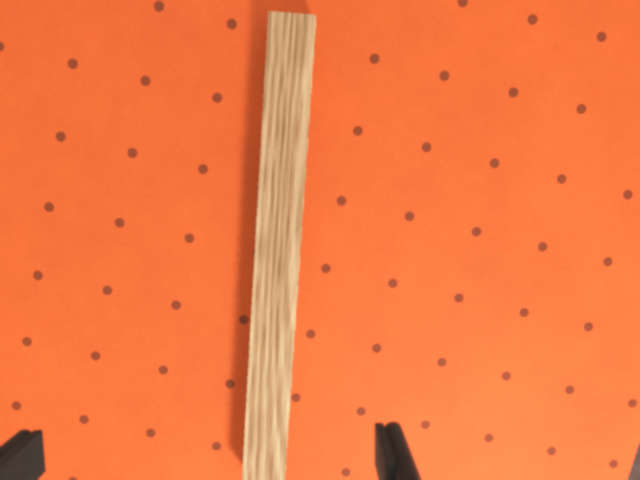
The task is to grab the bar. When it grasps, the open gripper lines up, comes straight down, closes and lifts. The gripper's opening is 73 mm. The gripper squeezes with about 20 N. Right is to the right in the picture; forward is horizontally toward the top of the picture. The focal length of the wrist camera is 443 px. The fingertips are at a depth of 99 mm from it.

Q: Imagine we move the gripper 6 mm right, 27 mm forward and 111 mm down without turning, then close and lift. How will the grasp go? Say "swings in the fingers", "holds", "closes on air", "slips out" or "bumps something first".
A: holds

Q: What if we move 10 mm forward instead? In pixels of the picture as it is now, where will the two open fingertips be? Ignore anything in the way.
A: [42, 405] and [374, 398]

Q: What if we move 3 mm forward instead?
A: [44, 438] and [374, 431]
